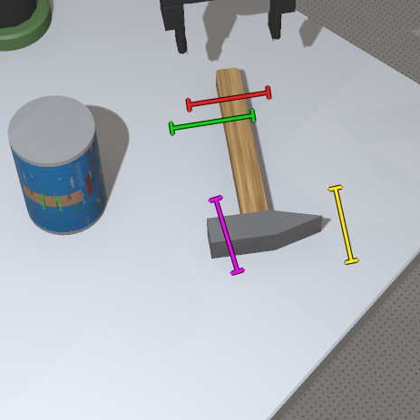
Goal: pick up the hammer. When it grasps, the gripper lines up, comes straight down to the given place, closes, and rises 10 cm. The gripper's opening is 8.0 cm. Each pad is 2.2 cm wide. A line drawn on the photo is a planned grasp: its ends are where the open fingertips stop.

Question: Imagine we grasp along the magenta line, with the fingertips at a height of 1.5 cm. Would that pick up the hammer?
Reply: Yes.
